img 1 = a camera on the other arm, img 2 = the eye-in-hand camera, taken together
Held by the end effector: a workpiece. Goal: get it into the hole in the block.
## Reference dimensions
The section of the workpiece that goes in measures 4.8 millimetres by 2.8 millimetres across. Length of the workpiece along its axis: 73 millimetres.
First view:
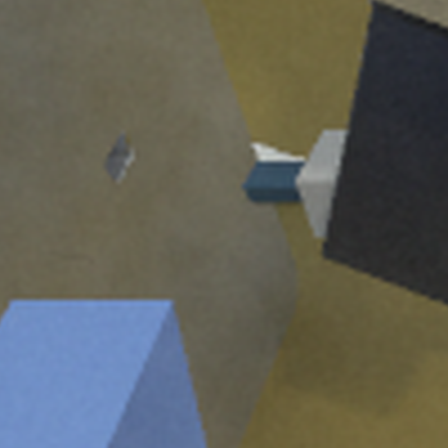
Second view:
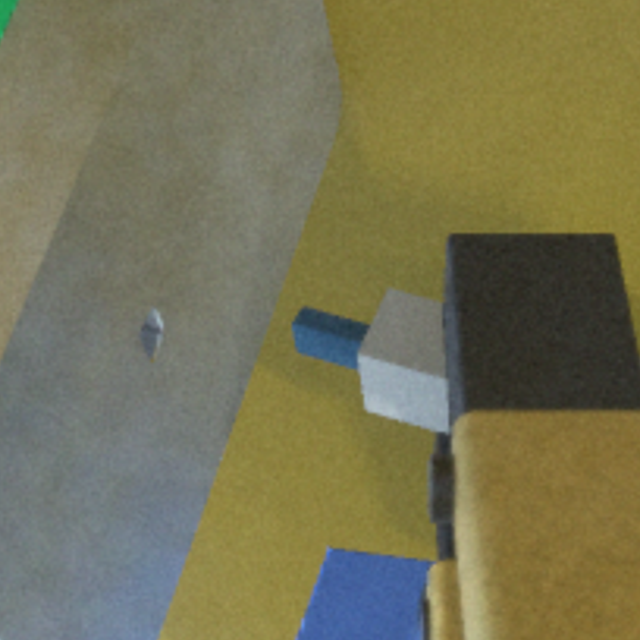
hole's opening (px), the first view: (120, 158)
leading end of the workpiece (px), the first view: (253, 183)
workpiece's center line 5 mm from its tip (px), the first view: (295, 183)
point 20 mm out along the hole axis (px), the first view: (295, 169)
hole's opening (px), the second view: (152, 333)
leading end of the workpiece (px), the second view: (299, 327)
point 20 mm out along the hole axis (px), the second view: (351, 376)
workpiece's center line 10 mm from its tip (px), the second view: (398, 356)
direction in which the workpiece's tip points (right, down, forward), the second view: [-0.92, -0.28, 0.27]
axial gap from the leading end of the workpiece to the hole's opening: 14.0 mm
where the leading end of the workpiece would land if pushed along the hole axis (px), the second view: (162, 299)
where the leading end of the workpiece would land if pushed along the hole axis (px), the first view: (132, 175)

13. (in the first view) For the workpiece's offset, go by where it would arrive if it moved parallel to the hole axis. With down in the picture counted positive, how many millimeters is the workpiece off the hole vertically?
1.8 mm

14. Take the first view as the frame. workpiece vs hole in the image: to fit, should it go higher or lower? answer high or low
high

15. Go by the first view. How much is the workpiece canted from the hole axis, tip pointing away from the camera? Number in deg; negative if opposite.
3

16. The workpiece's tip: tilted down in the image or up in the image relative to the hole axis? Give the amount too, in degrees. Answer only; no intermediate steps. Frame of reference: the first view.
3° down

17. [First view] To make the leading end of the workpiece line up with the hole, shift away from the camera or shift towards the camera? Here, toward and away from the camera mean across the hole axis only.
towards

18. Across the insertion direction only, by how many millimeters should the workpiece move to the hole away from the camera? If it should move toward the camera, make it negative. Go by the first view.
-3.0 mm
